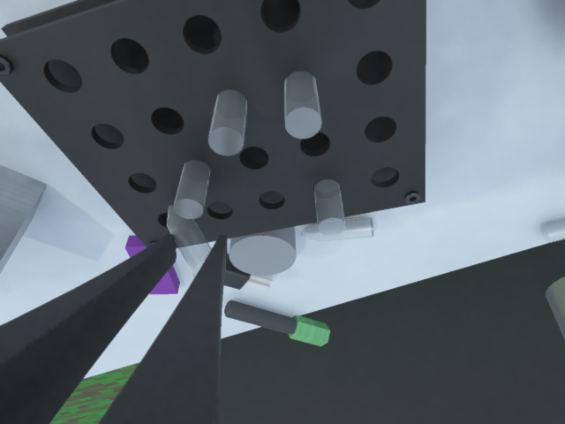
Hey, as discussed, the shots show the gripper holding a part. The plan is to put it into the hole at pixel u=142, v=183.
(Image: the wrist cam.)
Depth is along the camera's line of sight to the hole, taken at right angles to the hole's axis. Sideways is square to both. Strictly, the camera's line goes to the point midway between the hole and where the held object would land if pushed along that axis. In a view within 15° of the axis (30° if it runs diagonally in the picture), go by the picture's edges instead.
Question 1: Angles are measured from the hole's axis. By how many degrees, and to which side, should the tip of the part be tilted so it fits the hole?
27.1° to the right

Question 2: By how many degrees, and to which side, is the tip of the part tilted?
27.1° to the left

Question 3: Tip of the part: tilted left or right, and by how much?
Left by 27.1°

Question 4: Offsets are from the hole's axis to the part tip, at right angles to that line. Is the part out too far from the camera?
Yes

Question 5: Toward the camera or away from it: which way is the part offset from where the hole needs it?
Away

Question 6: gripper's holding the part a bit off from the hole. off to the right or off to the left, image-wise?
to the right

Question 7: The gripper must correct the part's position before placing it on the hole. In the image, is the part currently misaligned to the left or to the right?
To the right

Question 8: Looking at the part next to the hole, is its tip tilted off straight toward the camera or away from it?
Its tip is tilted off away from the camera.
